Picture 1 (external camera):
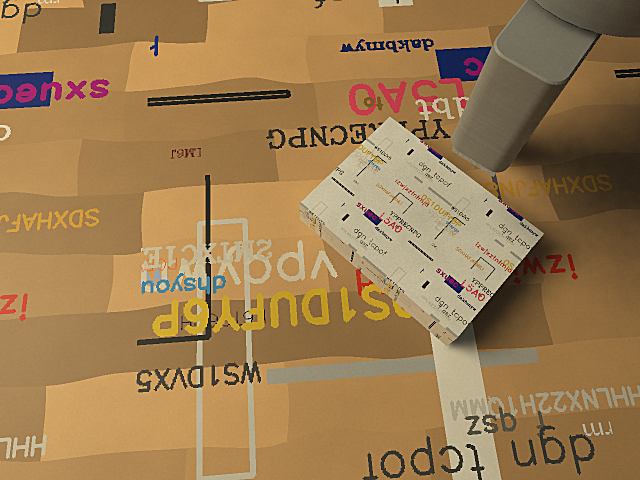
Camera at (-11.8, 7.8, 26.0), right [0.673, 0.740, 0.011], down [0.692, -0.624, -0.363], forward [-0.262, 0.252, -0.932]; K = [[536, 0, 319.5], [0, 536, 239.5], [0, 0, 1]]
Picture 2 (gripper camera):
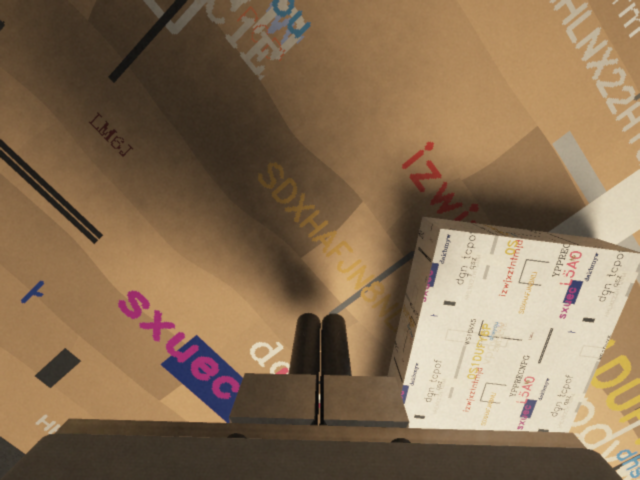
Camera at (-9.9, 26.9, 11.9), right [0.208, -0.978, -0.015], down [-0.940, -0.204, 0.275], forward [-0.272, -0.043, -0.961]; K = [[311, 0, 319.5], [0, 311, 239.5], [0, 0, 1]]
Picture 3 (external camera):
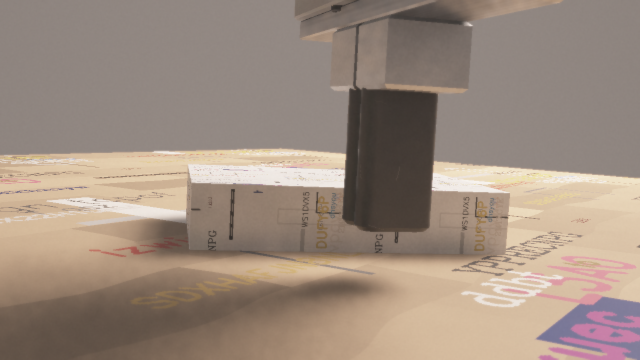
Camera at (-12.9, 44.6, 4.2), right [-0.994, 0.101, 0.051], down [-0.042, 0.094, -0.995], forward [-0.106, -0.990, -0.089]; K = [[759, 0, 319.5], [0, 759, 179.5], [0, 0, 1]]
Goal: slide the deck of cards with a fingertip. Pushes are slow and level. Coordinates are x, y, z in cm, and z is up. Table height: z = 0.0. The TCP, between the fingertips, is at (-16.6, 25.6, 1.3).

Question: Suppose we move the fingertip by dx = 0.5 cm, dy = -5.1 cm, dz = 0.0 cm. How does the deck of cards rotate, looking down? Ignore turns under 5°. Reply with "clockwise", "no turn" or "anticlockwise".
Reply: no turn

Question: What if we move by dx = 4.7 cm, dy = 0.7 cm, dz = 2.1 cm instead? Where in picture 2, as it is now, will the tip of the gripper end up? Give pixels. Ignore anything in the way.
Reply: (332, 229)
